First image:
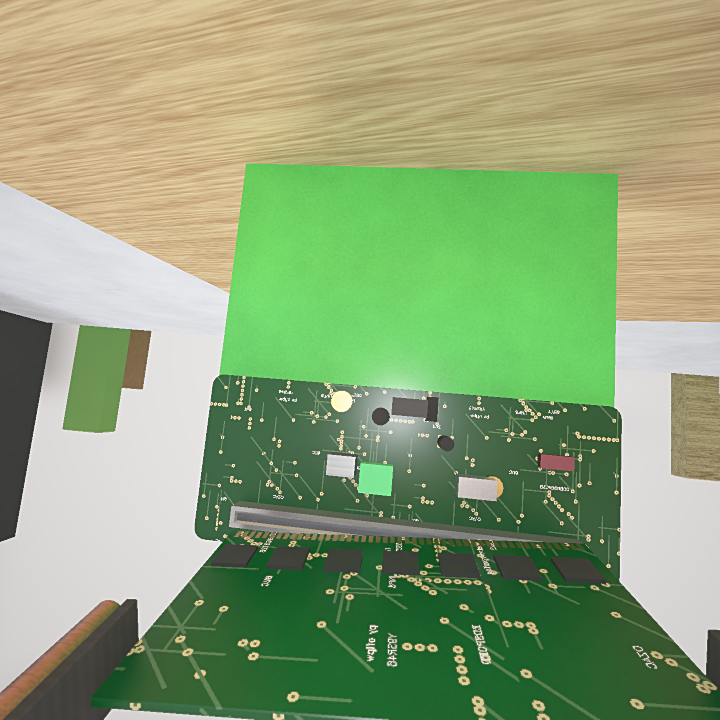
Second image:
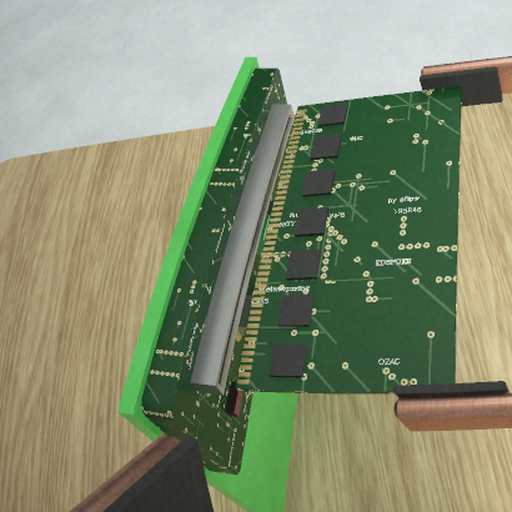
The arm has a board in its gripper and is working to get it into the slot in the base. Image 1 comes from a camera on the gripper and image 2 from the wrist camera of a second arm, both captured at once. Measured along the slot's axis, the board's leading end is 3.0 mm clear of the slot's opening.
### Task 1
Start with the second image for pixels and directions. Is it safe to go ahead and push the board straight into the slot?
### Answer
No. Swing the board's tail end 5° down in the image and 9° farther from the camera, pivoting on its leading end. Turn it 4° clockwise, as seen from its tail end. Then guide it straight in.
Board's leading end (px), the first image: (402,539)
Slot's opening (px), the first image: (401,536)
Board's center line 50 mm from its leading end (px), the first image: (406,688)
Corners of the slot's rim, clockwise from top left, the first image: (243,514), (573,552), (573,561), (242,521)
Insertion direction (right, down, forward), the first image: [0.09, 0.12, 0.99]
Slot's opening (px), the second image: (258,228)
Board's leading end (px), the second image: (267,229)
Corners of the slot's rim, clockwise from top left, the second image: (289,116), (291,121), (224,378), (221,374)
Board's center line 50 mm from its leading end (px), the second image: (433,217)
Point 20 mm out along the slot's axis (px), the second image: (323,230)
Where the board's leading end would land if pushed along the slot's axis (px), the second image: (258,228)
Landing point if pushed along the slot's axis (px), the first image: (401,536)
